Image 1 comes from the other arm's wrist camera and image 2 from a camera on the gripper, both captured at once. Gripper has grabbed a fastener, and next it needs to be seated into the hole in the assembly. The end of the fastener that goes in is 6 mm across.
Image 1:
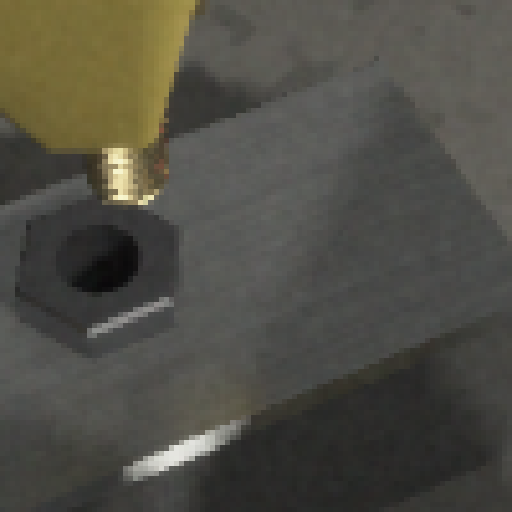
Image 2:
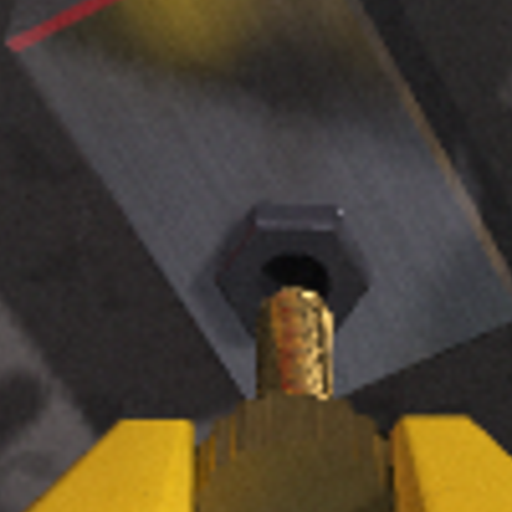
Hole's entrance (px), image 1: (98, 258)
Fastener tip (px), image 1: (128, 174)
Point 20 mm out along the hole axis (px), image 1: (78, 80)
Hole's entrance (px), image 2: (293, 284)
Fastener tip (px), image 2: (293, 319)
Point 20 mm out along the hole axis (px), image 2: (293, 419)
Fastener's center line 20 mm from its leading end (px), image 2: (294, 467)
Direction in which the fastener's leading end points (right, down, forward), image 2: [-0.01, -0.63, 0.78]
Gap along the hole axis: 9.9 mm
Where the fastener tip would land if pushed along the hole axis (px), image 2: (292, 256)
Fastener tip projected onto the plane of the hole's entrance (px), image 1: (135, 259)
